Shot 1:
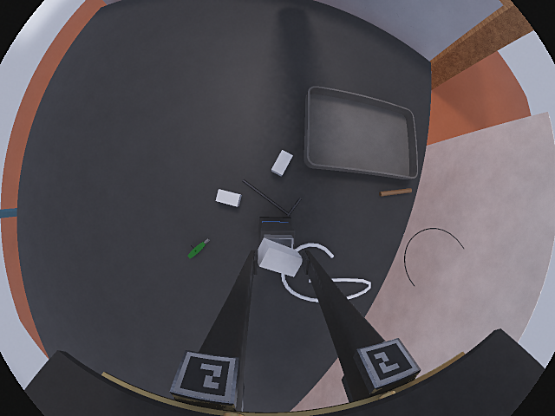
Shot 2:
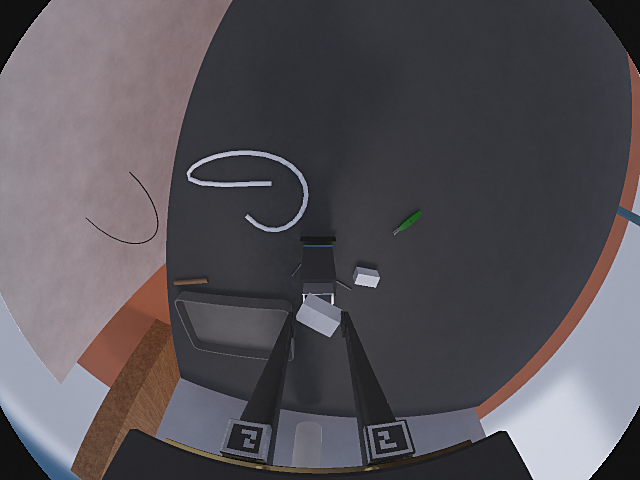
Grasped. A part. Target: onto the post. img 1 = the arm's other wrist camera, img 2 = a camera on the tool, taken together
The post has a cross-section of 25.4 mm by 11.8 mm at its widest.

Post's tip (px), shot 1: (278, 244)
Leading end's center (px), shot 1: (275, 252)
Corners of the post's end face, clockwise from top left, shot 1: (263, 237), (293, 238), (293, 251), (263, 251)
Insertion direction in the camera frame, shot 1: [-0.05, -0.05, 1.00]
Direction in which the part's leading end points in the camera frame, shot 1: [-0.28, -0.23, 0.93]
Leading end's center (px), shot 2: (322, 308)
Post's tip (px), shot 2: (318, 299)
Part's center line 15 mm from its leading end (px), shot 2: (317, 319)
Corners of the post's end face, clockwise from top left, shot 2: (302, 293), (333, 293), (333, 304), (303, 304)
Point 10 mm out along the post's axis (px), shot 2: (318, 307)
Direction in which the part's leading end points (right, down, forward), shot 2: [0.23, -0.23, 0.95]
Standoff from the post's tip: 15.1 mm
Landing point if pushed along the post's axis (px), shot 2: (321, 296)
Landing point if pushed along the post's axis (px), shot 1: (275, 247)
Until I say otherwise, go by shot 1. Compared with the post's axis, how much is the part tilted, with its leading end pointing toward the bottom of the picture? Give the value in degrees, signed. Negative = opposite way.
-10
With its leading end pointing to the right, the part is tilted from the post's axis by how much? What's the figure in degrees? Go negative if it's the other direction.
-13
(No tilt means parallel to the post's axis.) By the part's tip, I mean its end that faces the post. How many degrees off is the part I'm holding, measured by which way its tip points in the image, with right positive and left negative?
-13°
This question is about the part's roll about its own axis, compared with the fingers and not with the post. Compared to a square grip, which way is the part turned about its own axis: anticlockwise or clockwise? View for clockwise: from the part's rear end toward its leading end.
Clockwise
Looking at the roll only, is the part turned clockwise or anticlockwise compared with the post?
Clockwise
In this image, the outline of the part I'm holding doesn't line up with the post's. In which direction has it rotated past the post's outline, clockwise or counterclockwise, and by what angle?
Clockwise, 25°.
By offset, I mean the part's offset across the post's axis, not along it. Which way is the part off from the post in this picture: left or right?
left
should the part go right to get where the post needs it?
yes
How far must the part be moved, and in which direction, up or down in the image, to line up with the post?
2.5 mm up
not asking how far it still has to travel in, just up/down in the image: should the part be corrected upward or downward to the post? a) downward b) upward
b
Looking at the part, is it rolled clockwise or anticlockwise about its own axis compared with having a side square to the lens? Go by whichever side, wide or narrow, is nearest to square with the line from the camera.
Anticlockwise
